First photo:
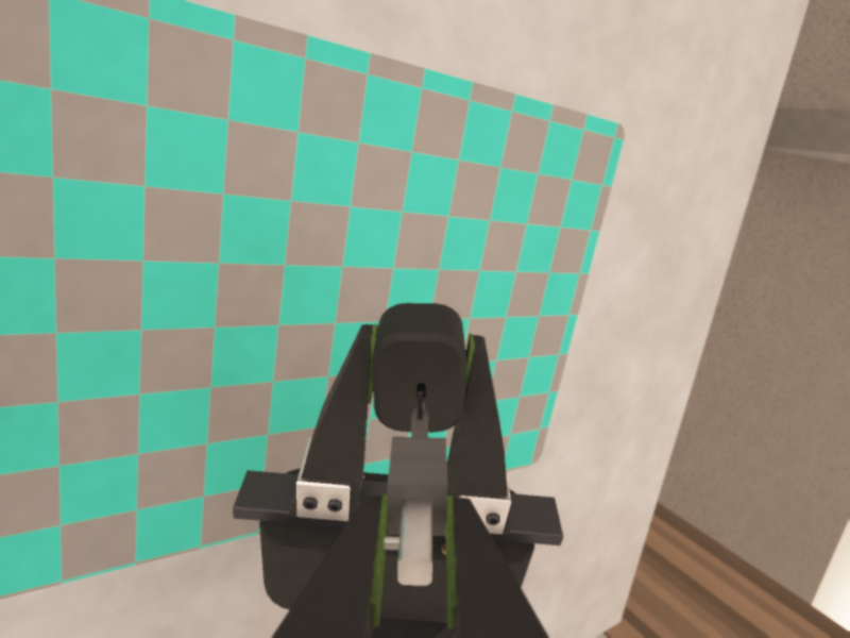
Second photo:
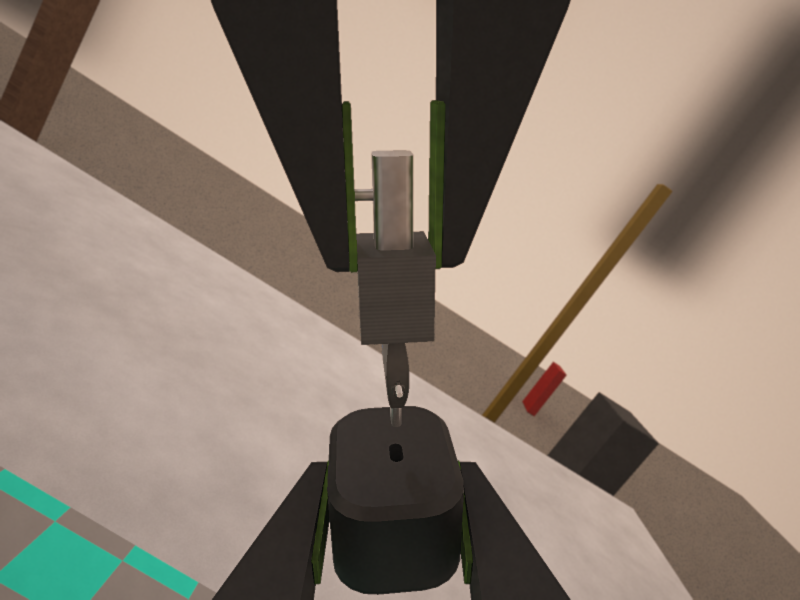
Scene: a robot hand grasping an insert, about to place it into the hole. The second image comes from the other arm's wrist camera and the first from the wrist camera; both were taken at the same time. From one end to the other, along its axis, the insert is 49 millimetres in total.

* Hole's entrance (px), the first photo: [421, 391]
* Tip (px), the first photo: [420, 408]
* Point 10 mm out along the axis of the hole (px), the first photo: [420, 413]
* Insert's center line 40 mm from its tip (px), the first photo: [416, 531]
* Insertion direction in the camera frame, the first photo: [0.01, -0.46, 0.89]
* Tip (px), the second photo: [395, 419]
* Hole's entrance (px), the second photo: [396, 452]
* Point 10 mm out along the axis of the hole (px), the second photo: [395, 409]
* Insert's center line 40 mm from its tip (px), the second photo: [392, 212]
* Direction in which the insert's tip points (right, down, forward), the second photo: [0.01, 0.92, 0.39]
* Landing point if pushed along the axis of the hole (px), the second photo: [396, 452]
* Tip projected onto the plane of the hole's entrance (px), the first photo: [421, 391]
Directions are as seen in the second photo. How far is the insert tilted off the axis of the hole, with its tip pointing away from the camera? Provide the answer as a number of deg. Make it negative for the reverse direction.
0
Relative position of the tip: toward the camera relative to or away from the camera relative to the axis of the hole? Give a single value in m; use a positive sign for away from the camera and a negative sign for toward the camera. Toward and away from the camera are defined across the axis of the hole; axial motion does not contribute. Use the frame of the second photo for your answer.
0.0000
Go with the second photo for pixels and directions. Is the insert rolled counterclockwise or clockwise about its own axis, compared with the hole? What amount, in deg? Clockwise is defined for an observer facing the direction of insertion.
0°
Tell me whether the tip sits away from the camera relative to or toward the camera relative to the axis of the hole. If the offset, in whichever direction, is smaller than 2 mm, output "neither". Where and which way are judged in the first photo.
neither
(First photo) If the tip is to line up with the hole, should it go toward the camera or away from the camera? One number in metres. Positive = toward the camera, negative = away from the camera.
0.0000
